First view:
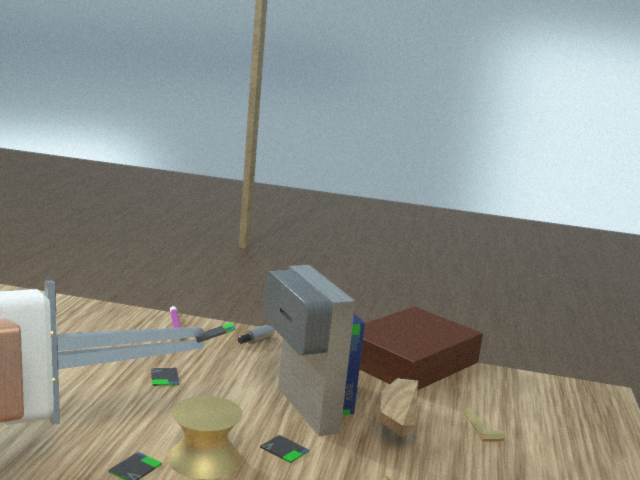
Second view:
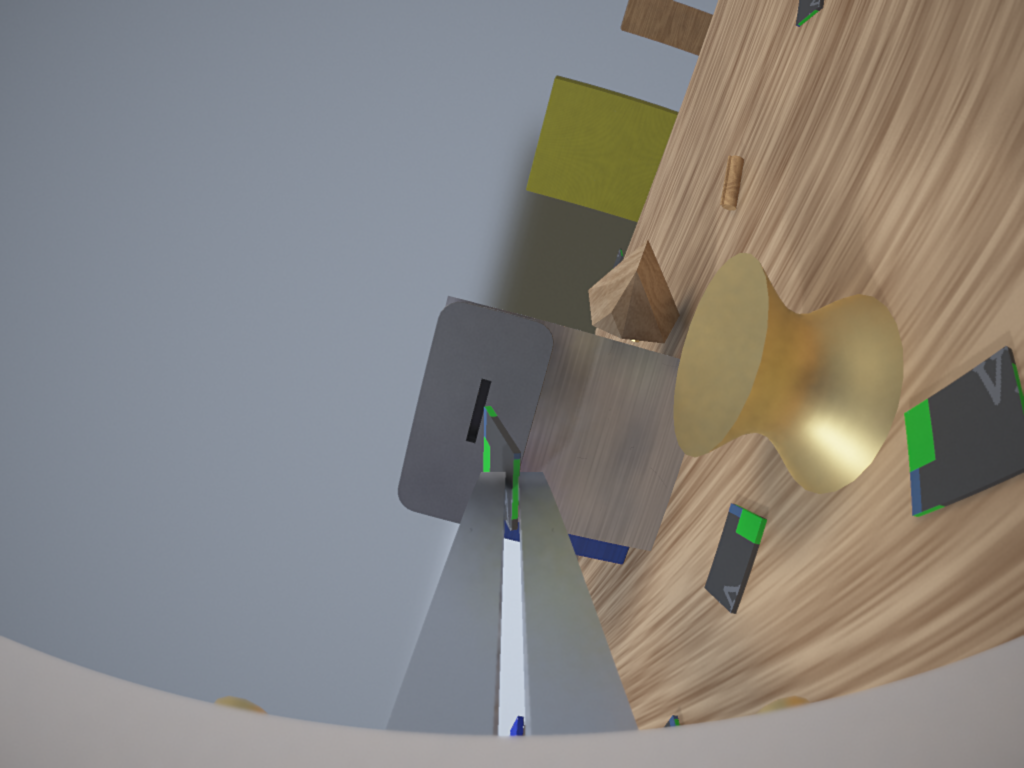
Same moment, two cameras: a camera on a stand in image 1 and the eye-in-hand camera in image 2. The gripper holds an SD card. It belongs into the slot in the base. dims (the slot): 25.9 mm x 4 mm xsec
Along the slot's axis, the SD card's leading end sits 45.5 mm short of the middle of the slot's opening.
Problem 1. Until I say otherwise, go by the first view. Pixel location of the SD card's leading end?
(233,326)

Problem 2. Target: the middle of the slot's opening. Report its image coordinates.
(285,315)

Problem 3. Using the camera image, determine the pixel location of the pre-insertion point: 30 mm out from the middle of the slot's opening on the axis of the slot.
(252,318)

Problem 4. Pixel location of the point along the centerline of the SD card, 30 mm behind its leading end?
(198,338)

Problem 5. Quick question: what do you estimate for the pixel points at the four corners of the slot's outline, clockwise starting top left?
(280,307), (292,318), (291,323), (279,311)

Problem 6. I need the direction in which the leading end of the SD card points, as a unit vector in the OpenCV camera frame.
[0.93, -0.30, 0.20]

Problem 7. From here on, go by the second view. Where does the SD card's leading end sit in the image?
(486,441)

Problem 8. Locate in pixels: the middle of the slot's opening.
(478,411)

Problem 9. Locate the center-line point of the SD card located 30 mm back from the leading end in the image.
(513,489)

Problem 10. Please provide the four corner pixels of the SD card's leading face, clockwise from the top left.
(484,406), (490,405), (489,474), (483,475)

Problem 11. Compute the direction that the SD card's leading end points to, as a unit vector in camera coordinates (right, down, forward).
[-0.27, -0.33, 0.90]

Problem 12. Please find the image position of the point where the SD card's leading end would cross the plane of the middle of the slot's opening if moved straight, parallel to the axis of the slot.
(492,414)

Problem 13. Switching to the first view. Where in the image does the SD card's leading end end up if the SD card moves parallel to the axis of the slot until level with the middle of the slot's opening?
(285,321)

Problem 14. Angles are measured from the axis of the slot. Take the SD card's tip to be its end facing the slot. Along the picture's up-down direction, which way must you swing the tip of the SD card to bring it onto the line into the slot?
Downward

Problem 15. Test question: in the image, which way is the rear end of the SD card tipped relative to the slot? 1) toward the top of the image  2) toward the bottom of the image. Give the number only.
2

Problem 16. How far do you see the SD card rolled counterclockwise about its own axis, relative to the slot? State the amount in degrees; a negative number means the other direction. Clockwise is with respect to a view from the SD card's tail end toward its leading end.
+15

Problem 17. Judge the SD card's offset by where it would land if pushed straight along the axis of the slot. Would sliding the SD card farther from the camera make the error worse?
Yes

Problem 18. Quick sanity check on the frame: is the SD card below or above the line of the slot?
Below

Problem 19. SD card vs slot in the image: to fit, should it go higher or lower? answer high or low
high

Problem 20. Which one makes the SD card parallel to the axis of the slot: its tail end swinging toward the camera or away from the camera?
toward
